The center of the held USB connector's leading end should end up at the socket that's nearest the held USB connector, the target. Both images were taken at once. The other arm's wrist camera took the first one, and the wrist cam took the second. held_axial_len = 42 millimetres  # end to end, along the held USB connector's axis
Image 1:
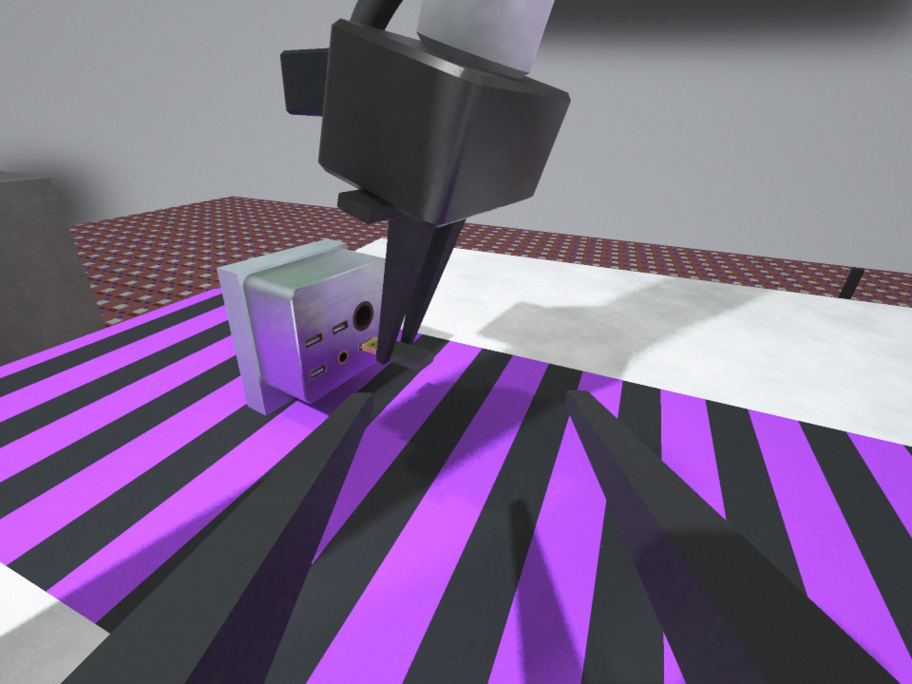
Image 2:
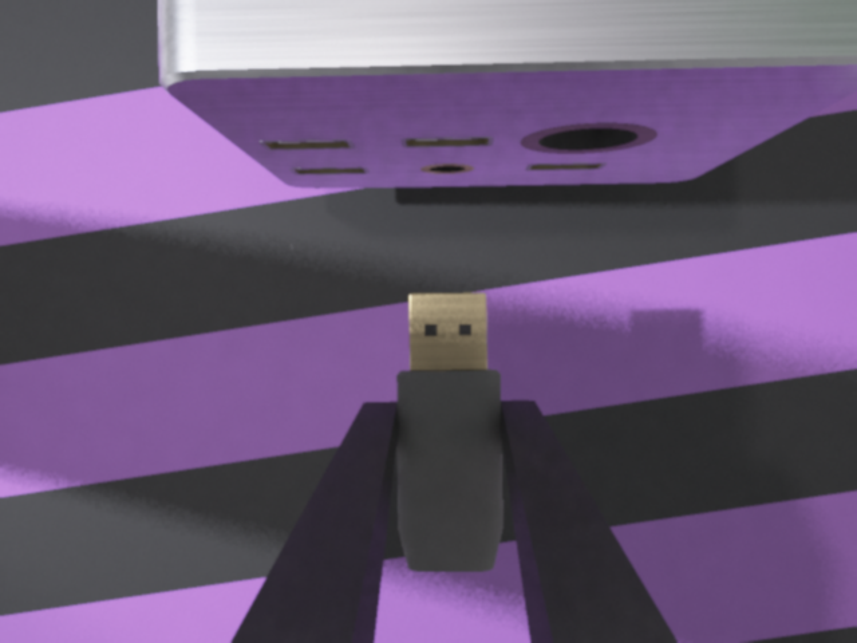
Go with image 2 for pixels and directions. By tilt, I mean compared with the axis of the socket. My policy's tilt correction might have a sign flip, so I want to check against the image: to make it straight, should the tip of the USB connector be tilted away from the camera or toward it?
The tip should be tilted toward the camera.

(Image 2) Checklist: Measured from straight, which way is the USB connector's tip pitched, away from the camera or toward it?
The tip is pitched 2° away from the camera.

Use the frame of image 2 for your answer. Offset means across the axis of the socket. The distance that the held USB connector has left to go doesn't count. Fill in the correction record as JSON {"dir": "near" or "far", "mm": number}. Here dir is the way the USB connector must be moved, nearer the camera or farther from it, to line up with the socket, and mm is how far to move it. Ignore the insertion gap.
{"dir": "near", "mm": 4.1}

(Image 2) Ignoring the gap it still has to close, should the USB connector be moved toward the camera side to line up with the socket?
Yes
